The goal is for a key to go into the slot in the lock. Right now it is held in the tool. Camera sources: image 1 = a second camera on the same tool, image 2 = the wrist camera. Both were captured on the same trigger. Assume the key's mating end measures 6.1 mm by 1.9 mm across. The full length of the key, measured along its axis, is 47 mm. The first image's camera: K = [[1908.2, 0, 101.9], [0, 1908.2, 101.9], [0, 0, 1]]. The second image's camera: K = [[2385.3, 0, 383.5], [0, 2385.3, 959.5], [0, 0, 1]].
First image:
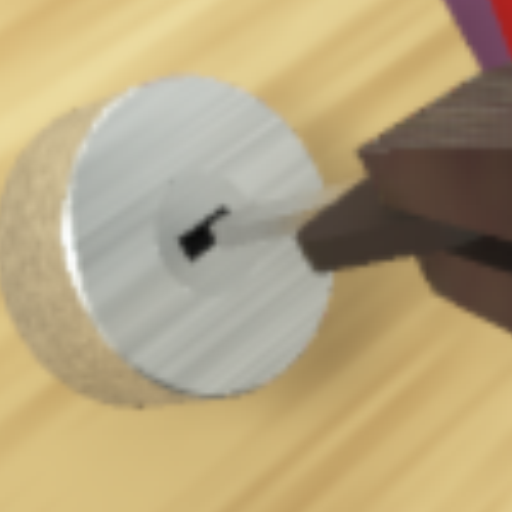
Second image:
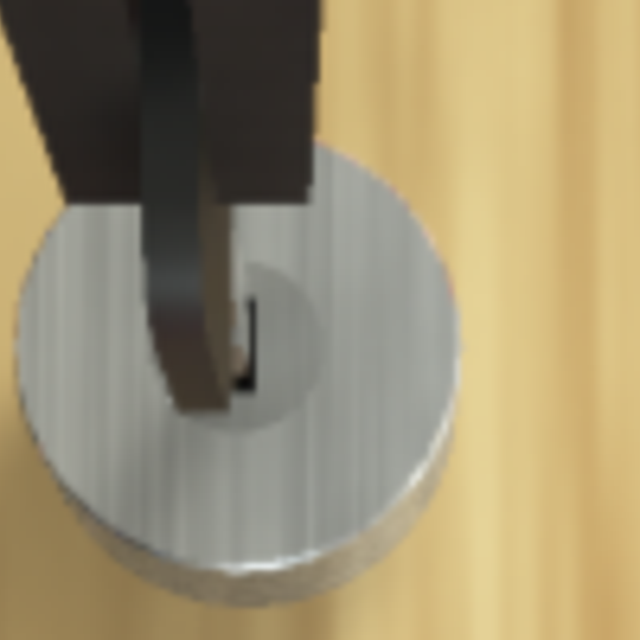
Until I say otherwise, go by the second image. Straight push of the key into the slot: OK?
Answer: Yes. It's lined up and straight, so push it straight in.
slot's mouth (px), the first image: (207, 233)
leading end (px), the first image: (220, 229)
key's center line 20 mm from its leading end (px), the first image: (353, 197)
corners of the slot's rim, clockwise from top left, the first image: (176, 239), (224, 203), (238, 227), (190, 263)
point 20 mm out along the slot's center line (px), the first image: (337, 201)
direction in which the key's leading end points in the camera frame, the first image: [-0.52, 0.19, 0.83]
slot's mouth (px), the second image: (237, 346)
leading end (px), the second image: (235, 342)
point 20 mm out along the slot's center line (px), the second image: (216, 251)
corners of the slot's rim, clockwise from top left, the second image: (217, 297), (256, 297), (256, 395), (217, 395)
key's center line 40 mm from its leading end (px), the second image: (182, 117)
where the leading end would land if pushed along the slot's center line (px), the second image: (237, 350)
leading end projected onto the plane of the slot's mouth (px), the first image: (209, 232)
